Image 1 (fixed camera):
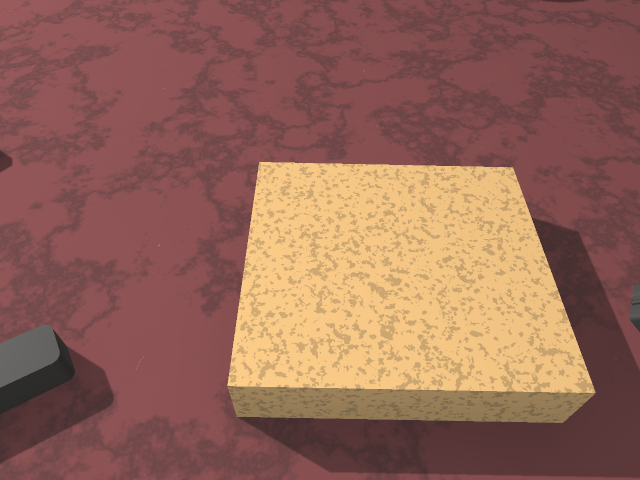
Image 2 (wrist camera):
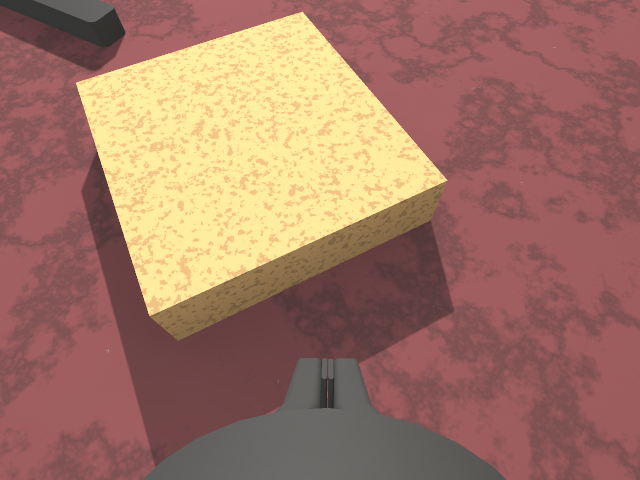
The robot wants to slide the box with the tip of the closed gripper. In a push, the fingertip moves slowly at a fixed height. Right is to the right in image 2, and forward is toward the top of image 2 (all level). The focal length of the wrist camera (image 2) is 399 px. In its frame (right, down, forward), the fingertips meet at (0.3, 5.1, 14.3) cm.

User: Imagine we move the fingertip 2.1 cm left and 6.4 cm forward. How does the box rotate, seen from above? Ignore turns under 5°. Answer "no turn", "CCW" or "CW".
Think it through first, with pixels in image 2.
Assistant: The push goes from (327, 381) to (278, 230).
In image 2, it goes mostly up.
The center of mass is at (250, 150).
The push's line passes through the center of mass.
Pushing up, through the center of mass, slides it with almost no turn.
Answer: no turn

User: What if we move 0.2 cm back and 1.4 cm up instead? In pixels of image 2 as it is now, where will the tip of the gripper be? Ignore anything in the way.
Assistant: (327, 380)

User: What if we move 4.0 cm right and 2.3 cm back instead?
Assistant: (449, 453)
